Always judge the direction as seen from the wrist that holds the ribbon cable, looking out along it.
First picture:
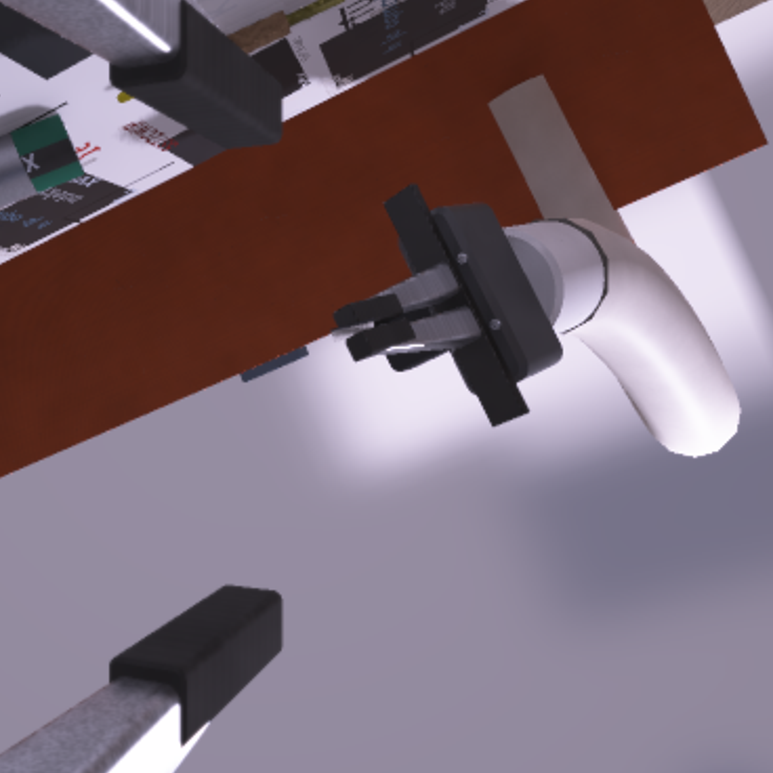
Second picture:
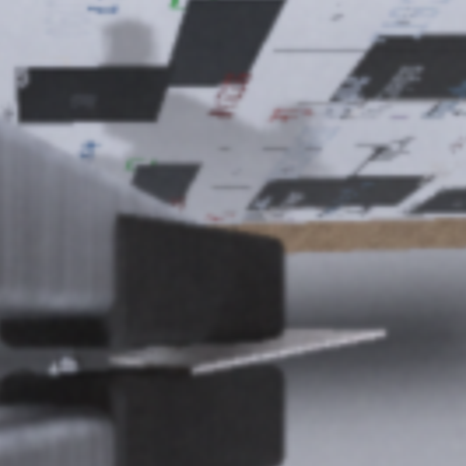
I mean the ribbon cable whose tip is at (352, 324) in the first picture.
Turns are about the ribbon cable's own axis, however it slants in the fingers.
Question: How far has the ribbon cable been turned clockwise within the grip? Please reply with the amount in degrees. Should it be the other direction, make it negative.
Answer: -10

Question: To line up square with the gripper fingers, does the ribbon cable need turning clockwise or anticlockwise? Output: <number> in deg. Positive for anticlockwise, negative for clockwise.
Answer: -10

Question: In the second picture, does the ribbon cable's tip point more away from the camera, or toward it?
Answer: away
